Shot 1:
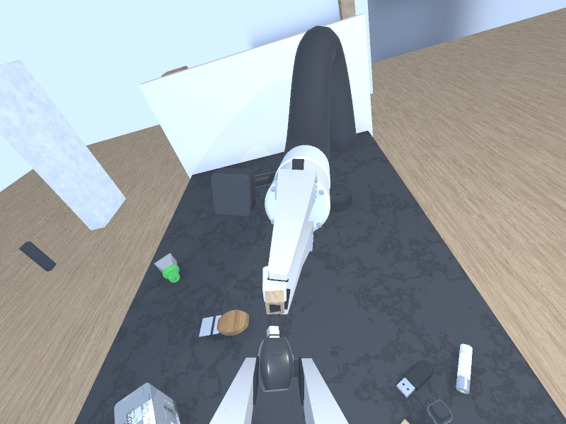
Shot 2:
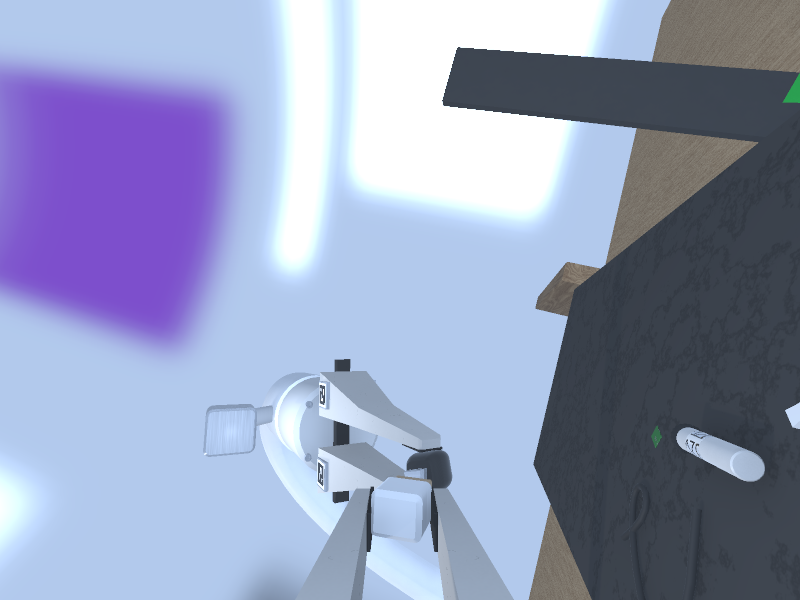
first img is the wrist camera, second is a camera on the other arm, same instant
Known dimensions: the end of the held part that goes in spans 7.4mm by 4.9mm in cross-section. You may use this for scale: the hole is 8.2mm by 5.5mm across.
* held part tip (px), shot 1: (272, 327)
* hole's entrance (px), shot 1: (275, 308)
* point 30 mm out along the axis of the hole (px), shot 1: (276, 368)
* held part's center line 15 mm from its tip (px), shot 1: (274, 361)
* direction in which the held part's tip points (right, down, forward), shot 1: [-0.08, -0.80, 0.59]
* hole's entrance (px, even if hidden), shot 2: (413, 492)
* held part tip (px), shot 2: (412, 478)
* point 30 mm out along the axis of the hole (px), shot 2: (430, 471)
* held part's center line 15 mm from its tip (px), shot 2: (428, 471)
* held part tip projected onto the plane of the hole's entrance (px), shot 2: (404, 487)
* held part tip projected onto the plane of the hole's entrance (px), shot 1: (272, 305)
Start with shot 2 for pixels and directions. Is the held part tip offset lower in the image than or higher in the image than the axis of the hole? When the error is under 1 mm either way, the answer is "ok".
higher
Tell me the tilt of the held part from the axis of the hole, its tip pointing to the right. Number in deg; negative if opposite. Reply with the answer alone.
-12.5
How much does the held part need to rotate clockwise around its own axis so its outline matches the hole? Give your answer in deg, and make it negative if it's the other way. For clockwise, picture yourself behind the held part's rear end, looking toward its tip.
-13.4
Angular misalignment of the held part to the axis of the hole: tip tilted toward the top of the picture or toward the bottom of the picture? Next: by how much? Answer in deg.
2.9° up
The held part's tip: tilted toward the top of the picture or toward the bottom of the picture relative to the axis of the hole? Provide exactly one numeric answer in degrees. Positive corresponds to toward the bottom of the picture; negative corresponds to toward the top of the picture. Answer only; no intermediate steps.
-2.9
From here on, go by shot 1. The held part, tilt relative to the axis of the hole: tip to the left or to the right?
left
